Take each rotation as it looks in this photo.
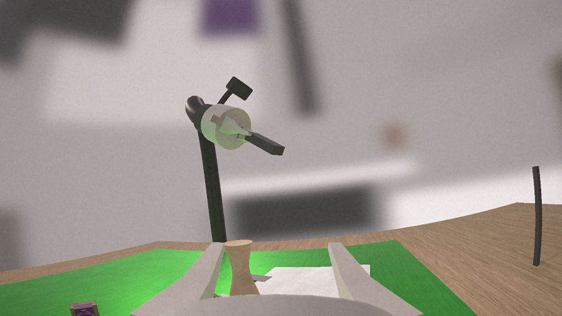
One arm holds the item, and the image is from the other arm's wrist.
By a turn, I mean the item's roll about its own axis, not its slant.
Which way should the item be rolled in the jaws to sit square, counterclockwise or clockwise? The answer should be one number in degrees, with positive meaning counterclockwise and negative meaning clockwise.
-15
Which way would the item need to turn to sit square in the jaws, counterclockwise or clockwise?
clockwise
